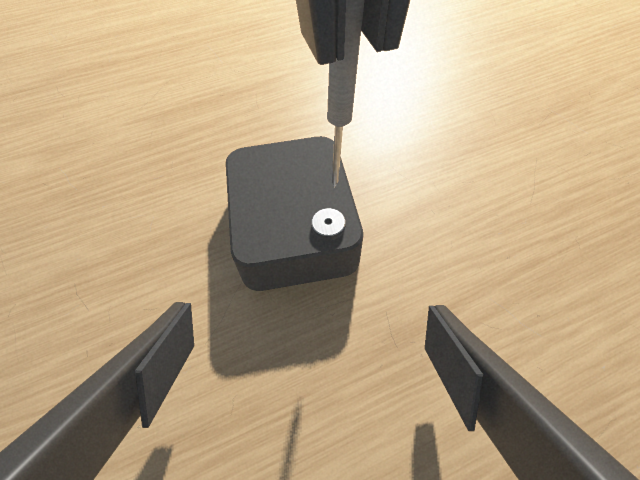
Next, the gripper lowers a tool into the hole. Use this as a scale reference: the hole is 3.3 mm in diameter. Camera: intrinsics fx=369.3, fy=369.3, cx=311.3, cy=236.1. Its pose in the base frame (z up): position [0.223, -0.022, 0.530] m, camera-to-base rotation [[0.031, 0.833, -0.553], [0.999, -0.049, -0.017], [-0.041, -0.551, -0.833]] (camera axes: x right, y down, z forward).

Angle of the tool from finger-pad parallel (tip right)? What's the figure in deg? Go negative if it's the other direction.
-3
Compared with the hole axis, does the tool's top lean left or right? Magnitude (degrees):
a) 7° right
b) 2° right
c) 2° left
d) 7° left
b
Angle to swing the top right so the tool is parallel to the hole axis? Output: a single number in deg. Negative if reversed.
-2
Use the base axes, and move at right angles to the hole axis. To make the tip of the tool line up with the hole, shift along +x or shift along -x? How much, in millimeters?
6 mm +x
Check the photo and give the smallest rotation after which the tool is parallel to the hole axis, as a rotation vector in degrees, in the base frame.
[2, 2, 0]
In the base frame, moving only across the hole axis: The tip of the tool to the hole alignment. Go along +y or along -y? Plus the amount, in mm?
3 mm -y
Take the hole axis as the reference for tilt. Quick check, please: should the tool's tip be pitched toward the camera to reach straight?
No
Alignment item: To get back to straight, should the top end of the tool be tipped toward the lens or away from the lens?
The top end should be tipped 2° toward the lens.
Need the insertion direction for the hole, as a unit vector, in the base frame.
[0.00, 0.00, -1.00]
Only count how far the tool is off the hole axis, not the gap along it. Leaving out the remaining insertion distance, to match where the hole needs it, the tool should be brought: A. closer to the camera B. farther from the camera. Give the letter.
A
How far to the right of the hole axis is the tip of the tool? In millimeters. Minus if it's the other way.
3
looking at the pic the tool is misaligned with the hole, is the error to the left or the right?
to the right
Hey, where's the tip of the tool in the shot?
(334, 187)
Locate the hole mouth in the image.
(328, 221)
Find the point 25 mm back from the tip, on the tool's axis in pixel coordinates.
(337, 140)
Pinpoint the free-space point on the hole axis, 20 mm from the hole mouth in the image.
(328, 192)
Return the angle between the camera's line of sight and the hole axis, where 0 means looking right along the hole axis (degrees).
36
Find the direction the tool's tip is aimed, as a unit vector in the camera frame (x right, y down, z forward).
[0.00, 0.58, 0.82]
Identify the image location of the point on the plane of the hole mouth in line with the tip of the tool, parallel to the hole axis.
(334, 210)
